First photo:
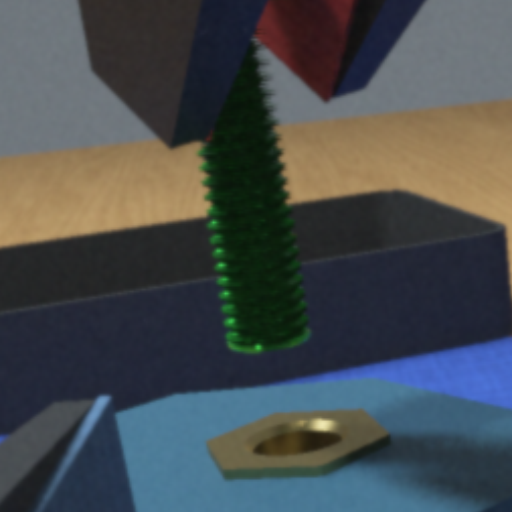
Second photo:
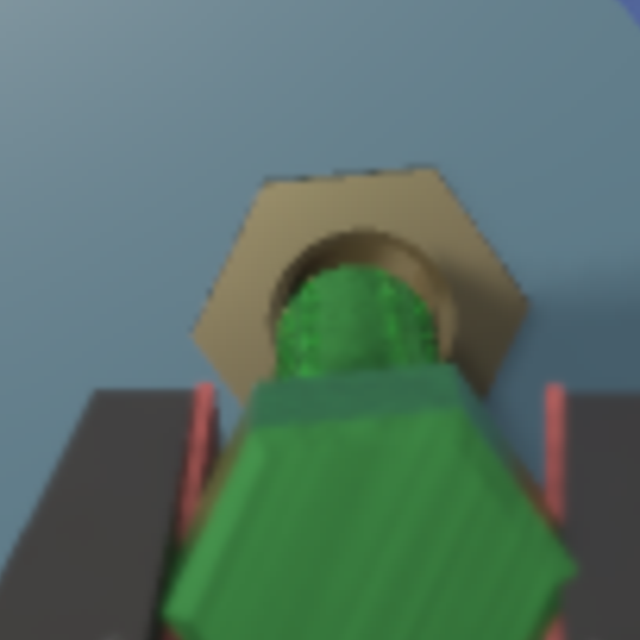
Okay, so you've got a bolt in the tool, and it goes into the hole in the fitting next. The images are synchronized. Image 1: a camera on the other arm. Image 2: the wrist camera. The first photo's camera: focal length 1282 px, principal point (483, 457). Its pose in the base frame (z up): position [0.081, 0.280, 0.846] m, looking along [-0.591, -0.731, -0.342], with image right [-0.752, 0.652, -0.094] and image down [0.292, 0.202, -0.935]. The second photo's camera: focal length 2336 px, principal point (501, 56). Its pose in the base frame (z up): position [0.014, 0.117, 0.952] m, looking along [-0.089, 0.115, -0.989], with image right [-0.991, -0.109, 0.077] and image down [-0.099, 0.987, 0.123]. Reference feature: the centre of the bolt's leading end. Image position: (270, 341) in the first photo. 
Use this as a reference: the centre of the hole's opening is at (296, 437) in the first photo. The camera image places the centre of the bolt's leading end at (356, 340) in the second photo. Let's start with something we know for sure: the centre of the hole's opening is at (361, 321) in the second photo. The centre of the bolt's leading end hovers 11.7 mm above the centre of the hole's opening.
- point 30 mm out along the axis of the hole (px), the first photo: (257, 182)
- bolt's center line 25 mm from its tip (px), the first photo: (235, 120)
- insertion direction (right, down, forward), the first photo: [0.09, 0.93, 0.34]
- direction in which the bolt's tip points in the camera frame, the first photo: [0.09, 0.93, 0.34]
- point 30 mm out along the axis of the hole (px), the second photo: (371, 451)
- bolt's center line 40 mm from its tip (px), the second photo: (370, 556)
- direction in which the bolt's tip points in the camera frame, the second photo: [-0.08, -0.12, 0.99]
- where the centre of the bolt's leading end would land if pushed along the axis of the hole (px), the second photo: (354, 297)
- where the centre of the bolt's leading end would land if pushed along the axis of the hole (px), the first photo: (284, 436)
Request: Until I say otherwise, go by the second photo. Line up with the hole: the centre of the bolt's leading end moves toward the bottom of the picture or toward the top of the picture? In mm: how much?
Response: down, 1.6 mm
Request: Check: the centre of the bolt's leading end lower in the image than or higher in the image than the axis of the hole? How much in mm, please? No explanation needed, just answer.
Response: higher, 1.6 mm
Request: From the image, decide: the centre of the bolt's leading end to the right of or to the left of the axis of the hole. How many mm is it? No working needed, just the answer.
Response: left, 0.5 mm
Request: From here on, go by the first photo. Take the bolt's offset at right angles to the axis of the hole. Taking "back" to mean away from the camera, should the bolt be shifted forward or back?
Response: forward
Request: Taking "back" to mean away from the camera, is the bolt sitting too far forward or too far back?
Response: too far back
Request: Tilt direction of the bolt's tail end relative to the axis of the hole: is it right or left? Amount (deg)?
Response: 0 degrees
